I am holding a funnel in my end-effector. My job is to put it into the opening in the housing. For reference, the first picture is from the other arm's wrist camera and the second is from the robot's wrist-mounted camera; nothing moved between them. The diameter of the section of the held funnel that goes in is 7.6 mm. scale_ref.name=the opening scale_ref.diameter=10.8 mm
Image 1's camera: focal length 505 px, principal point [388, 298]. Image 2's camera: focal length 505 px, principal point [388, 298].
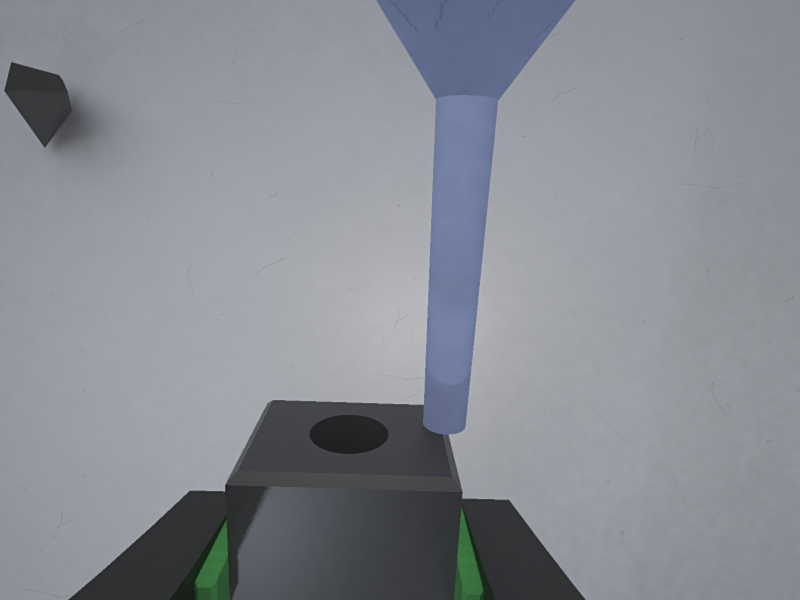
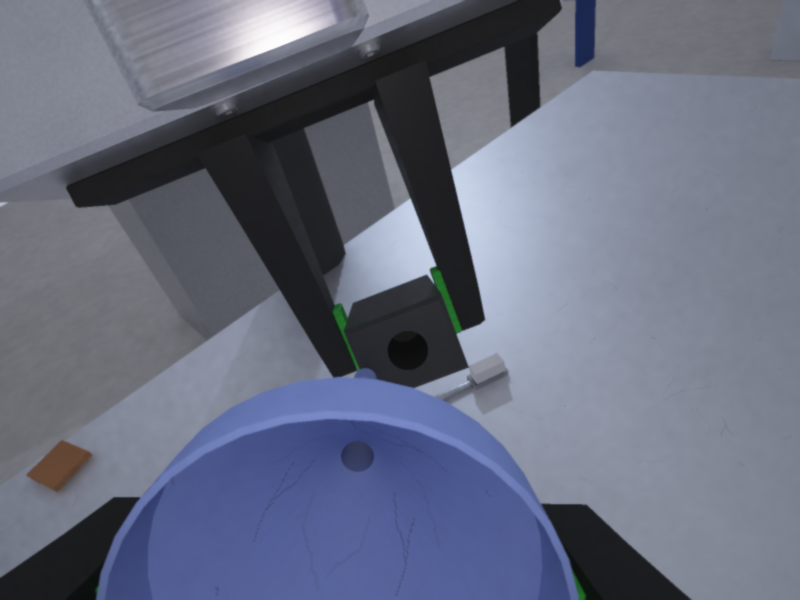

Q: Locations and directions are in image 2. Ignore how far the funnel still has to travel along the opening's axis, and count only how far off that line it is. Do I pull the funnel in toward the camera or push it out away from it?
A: Pull it in toward the camera, 7 mm.
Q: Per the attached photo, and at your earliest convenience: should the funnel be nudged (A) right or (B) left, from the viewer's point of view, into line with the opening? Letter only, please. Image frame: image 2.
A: A
